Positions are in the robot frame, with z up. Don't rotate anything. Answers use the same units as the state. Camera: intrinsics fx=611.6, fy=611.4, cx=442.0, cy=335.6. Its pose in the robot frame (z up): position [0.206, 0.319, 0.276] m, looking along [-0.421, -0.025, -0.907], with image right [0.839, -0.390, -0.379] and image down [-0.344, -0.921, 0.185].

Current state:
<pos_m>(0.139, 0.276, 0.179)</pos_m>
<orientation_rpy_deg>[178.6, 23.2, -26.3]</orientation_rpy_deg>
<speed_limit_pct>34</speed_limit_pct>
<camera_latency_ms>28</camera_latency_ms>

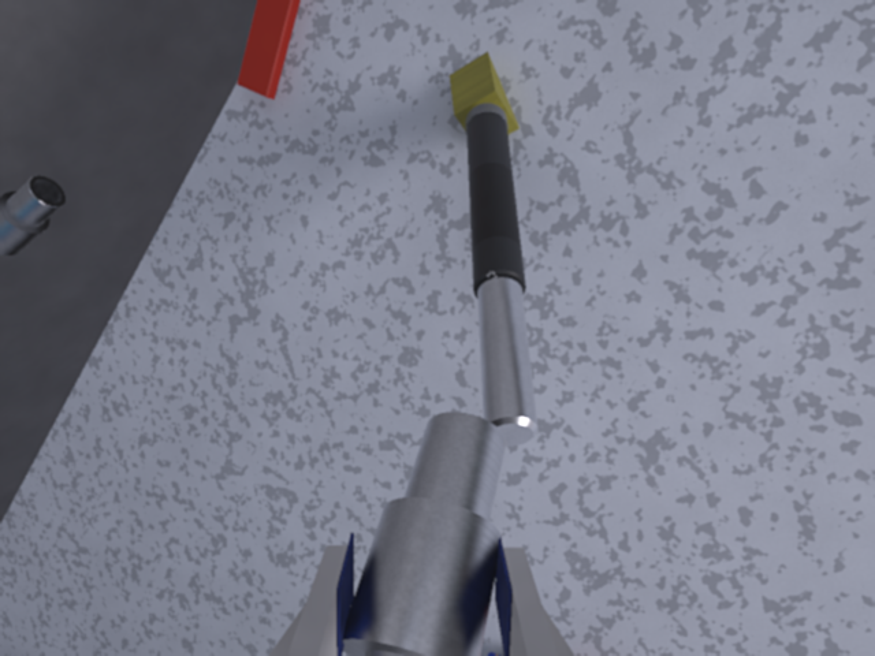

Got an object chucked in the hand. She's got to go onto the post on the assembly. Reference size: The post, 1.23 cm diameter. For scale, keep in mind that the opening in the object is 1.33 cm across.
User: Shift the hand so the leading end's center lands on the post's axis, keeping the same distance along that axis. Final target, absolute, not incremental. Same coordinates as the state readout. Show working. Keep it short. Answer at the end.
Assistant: Now at (0.139, 0.276, 0.179)
Move by (0.006, -0.007, -0.006)
x: 0.139 + 0.006 = 0.145
y: 0.276 - 0.007 = 0.269
z: 0.179 - 0.006 = 0.173
Answer: (0.145, 0.269, 0.173)
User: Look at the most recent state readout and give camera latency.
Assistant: 28 ms
